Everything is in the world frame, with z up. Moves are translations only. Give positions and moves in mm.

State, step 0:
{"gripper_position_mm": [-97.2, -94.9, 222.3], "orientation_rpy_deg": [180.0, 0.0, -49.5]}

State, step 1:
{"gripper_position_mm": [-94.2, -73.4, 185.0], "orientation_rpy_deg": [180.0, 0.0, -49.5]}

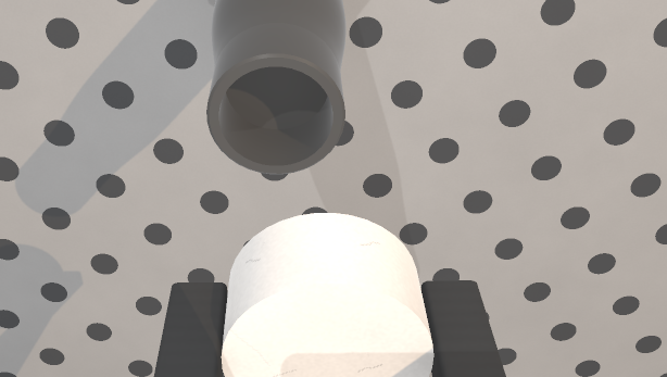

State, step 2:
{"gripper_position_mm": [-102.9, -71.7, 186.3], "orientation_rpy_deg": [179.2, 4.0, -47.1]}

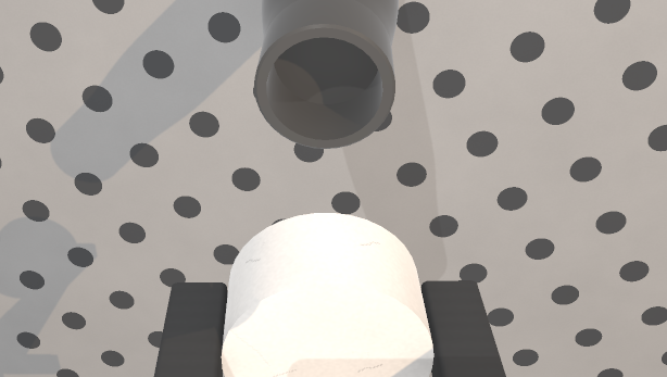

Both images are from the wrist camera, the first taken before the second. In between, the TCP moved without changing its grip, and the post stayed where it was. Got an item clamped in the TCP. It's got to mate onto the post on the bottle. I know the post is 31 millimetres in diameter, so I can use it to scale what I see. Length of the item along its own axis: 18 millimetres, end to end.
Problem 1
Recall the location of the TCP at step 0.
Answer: [-97.2, -94.9, 222.3]
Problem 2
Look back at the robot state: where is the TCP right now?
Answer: [-102.9, -71.7, 186.3]
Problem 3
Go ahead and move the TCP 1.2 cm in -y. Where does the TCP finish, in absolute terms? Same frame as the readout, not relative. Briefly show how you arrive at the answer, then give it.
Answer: Now at [-102.9, -71.7, 186.3]
Move by [0.0, -12.0, 0.0]
x: -102.9 + 0.0 = -102.9
y: -71.7 - 12.0 = -83.7
z: 186.3 + 0.0 = 186.3
=> [-102.9, -83.7, 186.3]
